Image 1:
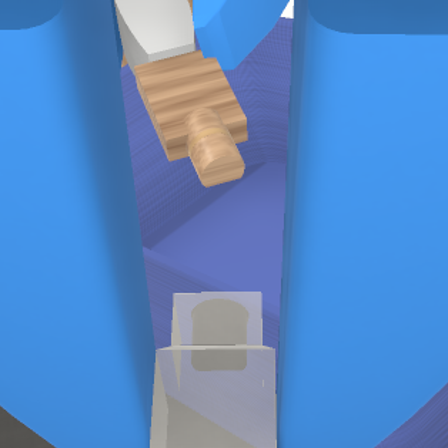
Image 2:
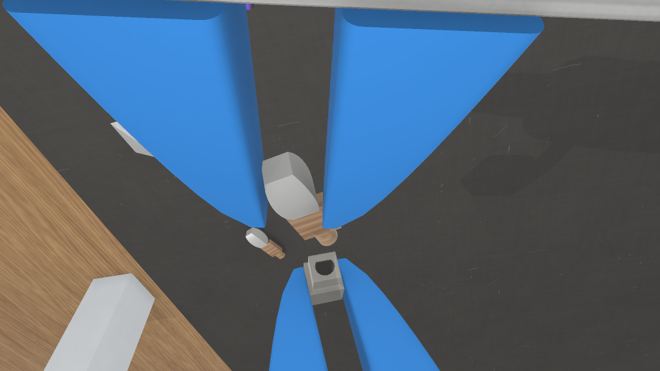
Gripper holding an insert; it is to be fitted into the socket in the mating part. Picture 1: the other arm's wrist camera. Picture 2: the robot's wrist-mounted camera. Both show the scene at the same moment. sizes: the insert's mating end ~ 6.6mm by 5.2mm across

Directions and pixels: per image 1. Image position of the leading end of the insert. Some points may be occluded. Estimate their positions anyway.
(223, 173)
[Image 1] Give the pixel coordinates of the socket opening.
(220, 316)
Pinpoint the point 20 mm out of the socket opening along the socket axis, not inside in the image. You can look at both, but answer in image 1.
(222, 197)
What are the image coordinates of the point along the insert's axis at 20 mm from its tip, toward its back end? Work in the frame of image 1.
(180, 82)
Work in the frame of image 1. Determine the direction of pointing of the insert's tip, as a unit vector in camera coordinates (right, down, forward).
[0.34, 0.81, -0.47]
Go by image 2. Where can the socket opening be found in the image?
(324, 266)
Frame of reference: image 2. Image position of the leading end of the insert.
(328, 236)
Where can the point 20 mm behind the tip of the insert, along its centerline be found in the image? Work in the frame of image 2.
(308, 210)
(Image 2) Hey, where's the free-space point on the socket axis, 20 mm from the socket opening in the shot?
(327, 242)
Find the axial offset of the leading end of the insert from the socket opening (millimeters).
24
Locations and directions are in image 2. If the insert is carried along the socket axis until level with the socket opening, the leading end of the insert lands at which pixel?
(324, 266)
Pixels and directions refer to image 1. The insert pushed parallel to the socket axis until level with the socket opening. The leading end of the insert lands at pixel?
(220, 316)
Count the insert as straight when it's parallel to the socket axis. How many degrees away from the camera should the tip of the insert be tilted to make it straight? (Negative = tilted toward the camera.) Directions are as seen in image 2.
-6°
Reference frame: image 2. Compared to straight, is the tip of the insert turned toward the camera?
No
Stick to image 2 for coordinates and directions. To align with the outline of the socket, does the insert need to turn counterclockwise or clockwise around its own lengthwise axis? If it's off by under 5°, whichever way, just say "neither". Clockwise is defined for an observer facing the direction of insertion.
neither
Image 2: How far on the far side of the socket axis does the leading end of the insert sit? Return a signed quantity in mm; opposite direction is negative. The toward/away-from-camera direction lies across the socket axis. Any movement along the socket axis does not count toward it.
0
